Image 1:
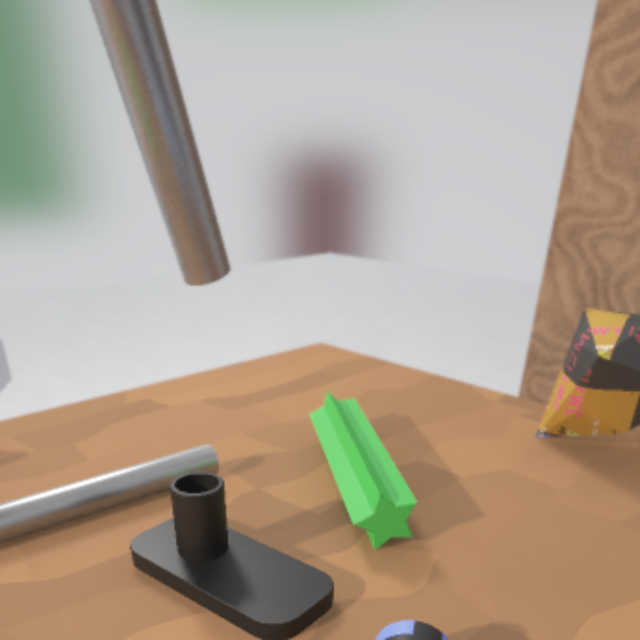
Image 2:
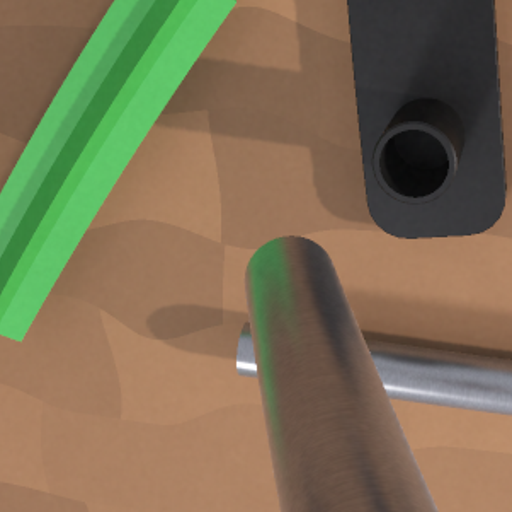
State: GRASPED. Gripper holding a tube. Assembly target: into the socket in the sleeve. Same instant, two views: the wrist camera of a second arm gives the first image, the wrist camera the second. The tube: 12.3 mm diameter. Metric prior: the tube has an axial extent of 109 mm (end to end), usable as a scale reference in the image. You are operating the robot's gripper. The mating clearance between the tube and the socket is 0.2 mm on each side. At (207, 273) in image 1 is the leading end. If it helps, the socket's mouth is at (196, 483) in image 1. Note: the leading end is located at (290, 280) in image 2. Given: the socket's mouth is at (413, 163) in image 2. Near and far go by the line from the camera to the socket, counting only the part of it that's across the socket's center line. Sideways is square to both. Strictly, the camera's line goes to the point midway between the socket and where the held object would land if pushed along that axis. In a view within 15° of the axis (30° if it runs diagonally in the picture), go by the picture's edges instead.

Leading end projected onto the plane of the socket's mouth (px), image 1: (221, 470)
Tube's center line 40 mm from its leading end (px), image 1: (147, 81)
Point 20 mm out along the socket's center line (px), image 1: (190, 416)
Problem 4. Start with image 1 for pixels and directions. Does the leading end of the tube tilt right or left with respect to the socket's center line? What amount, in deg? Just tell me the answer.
Right, 14°
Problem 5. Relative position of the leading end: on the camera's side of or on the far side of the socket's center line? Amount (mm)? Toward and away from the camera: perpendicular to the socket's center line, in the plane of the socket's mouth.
Far side, 7 mm
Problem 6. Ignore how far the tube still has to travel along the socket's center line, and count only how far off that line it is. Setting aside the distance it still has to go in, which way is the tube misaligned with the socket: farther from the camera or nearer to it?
Farther
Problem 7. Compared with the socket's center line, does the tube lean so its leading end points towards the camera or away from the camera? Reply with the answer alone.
Away
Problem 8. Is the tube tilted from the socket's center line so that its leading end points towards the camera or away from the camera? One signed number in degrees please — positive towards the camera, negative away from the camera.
-13
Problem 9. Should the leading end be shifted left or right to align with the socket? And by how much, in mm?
Left, 7 mm
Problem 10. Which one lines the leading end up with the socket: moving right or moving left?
Left
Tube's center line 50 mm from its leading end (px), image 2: (344, 471)
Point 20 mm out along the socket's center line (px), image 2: (399, 195)
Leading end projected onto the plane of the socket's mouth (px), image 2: (358, 170)
